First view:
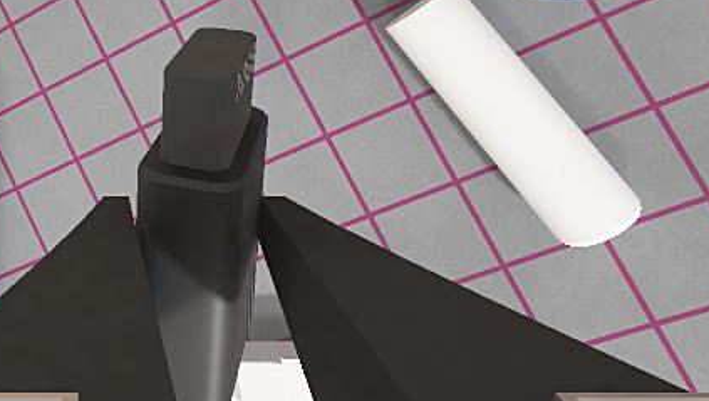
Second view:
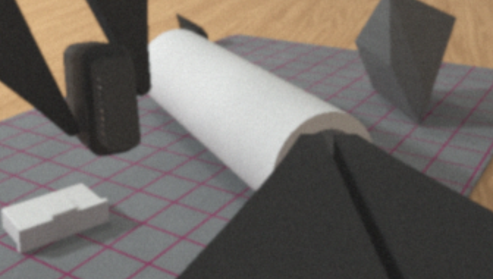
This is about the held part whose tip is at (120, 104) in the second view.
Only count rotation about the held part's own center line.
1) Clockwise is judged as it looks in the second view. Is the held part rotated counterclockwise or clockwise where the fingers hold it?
clockwise
